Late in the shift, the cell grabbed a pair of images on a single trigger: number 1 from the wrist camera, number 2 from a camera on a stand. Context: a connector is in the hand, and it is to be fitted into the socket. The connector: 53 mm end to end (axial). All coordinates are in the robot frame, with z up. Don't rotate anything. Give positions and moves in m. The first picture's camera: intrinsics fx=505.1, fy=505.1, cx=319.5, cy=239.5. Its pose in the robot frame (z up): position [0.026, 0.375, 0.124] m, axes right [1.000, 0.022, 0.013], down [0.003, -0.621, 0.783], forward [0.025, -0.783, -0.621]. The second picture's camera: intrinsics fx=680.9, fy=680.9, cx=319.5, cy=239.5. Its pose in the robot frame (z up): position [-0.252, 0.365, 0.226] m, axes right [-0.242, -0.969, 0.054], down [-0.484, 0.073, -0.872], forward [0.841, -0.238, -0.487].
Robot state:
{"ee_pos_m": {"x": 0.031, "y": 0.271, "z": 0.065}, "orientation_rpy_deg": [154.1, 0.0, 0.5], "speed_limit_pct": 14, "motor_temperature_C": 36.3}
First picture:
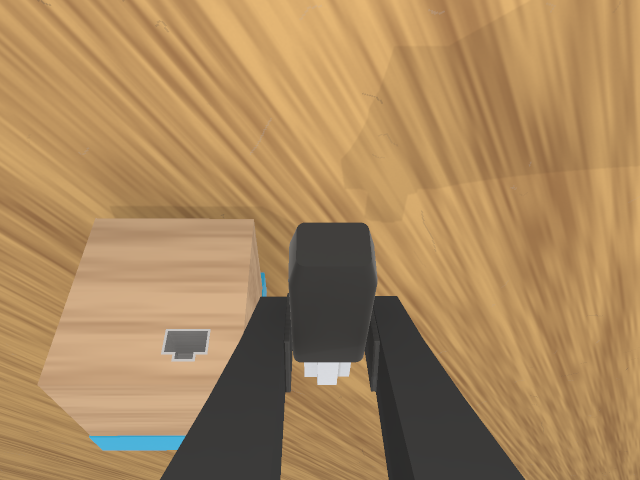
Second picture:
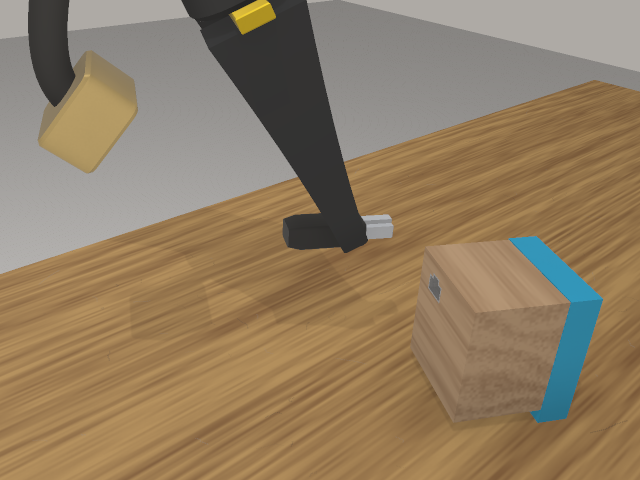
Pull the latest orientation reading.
[154.1, 0.0, 0.5]
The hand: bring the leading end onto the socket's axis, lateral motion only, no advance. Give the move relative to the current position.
{"x": -0.041, "y": 0.000, "z": -0.012}
